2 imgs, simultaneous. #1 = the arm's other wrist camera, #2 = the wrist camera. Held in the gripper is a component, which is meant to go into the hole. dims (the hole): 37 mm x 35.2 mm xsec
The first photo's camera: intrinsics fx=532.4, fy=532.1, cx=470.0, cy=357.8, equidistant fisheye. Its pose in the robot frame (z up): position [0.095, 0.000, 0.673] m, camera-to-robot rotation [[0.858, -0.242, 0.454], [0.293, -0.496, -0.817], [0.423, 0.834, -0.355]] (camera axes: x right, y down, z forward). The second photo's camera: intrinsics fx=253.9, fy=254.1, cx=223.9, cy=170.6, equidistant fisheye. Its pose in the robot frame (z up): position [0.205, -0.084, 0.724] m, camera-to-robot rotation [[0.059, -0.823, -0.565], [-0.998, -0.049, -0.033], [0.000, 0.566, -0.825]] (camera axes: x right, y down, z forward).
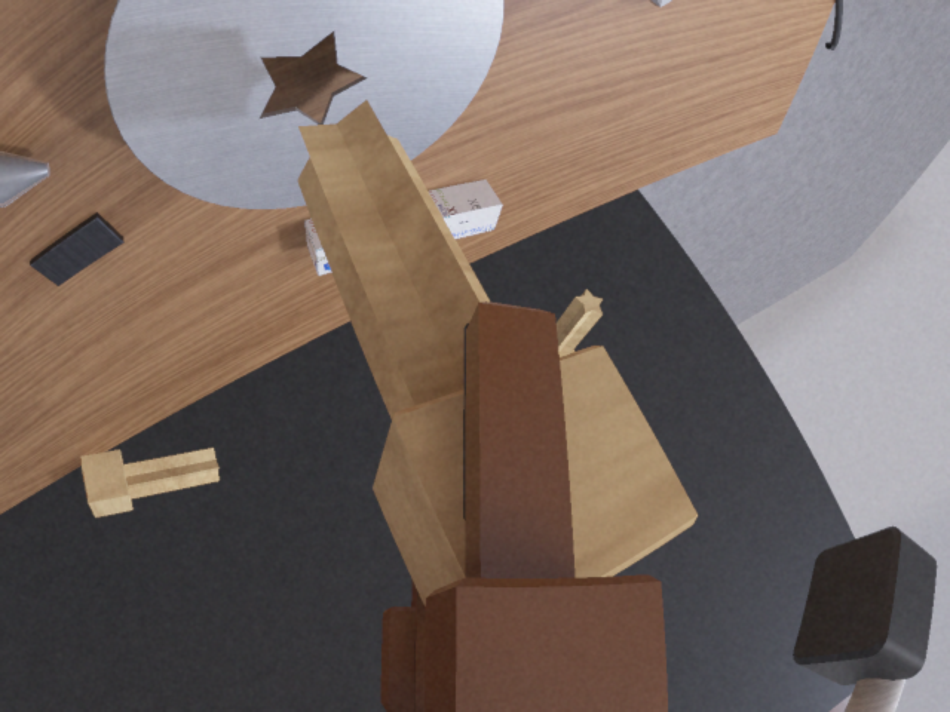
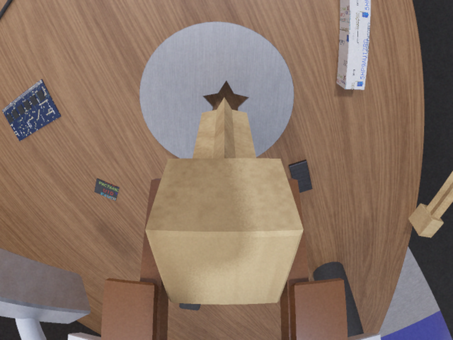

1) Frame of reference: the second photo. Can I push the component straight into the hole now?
Yes. It's lined up and straight, so guide it straight in.
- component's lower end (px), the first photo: [343, 146]
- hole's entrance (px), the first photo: [309, 83]
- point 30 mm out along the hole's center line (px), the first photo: [334, 139]
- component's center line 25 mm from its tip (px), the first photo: [373, 210]
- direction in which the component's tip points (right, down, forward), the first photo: [-0.42, -0.83, 0.36]
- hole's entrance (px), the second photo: [225, 103]
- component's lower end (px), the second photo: [224, 119]
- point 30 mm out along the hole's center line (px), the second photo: [225, 117]
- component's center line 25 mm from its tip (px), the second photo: [224, 135]
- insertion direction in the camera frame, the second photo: [0.00, -0.57, 0.82]
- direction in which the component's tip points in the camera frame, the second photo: [0.00, -0.57, 0.82]
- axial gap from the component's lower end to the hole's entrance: 35.1 mm
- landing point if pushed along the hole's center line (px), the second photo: [224, 102]
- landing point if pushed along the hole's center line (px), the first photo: [312, 80]
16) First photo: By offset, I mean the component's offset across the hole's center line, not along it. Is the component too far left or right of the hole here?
right
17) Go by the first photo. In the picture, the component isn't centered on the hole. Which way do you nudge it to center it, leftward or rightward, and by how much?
Leftward, 1.4 mm
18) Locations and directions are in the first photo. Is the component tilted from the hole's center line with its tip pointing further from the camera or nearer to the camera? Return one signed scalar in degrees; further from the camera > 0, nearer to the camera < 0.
0.0
